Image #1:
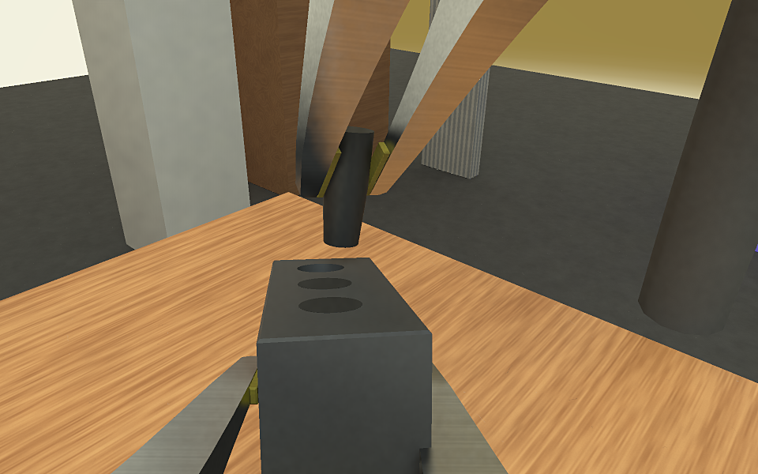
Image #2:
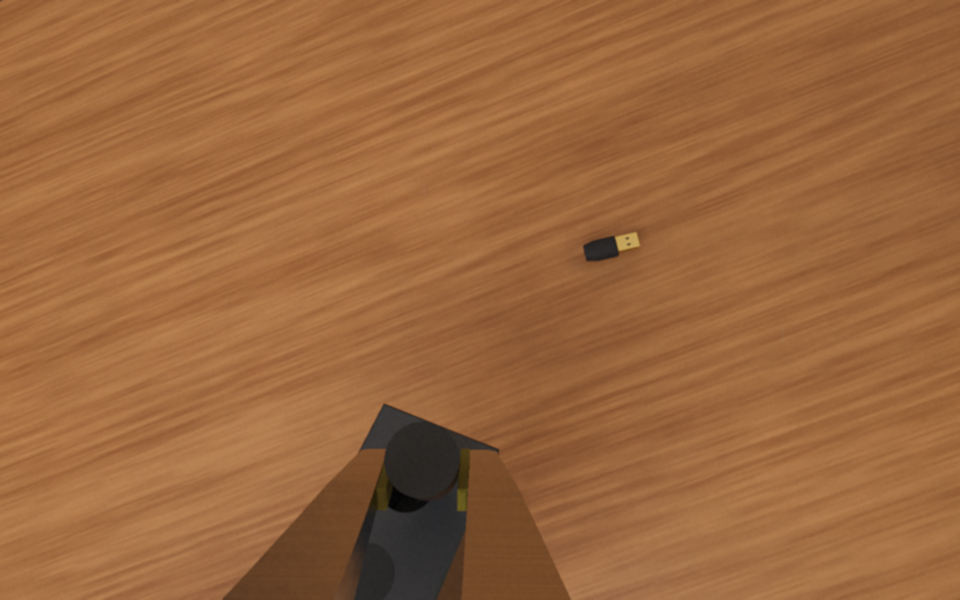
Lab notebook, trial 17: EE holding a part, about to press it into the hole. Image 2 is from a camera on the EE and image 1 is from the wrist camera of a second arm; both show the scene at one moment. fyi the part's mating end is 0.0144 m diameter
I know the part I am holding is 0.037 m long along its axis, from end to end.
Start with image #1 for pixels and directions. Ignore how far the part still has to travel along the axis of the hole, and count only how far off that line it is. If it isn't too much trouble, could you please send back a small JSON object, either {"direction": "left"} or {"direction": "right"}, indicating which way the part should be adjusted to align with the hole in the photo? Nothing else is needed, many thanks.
{"direction": "left"}

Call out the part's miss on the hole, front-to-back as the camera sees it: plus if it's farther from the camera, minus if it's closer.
+3.1 mm

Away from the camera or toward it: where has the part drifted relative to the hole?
Away from it

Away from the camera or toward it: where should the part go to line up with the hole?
Toward it

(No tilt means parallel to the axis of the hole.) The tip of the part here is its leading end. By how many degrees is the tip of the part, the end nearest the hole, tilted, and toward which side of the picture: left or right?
5° to the left

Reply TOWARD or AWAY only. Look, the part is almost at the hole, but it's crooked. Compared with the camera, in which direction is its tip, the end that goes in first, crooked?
AWAY
